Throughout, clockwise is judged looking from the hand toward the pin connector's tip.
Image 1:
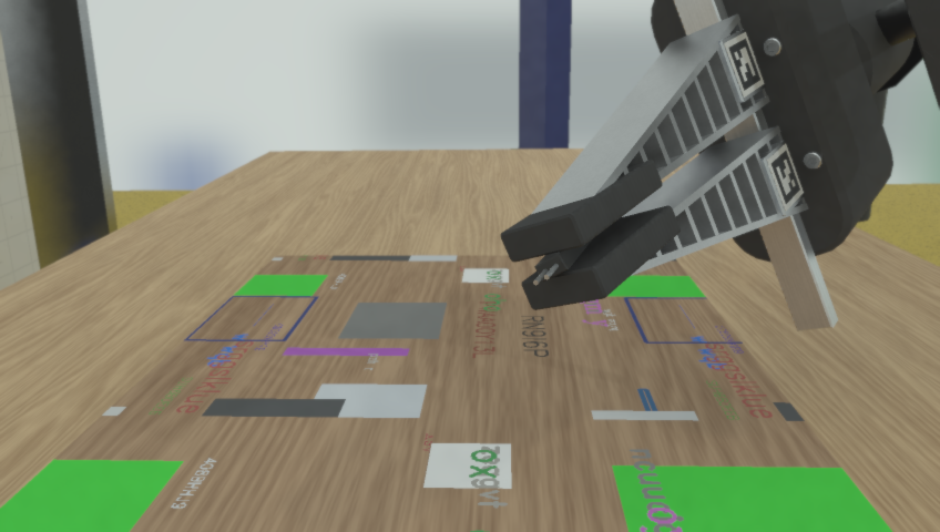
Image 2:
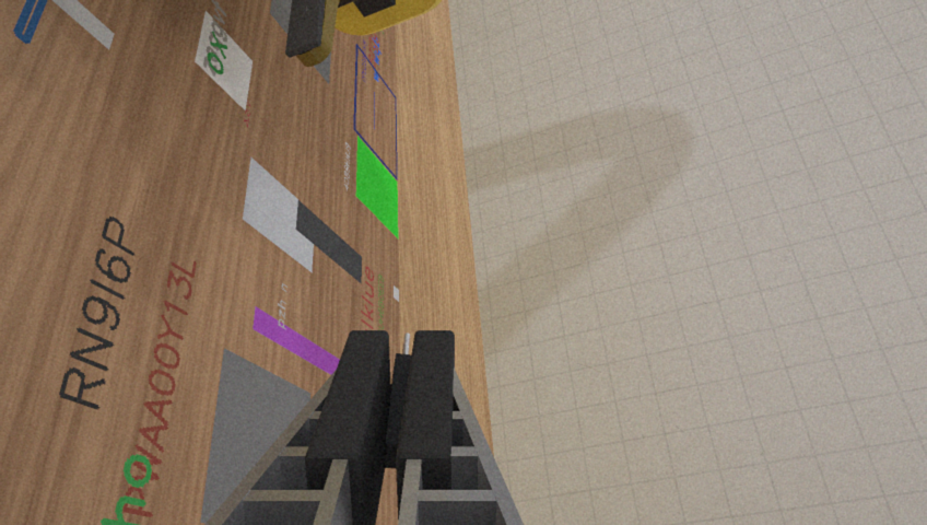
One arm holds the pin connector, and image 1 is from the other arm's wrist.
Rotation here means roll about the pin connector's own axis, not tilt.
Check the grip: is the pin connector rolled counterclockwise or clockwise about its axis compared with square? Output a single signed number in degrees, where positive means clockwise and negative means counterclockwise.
9
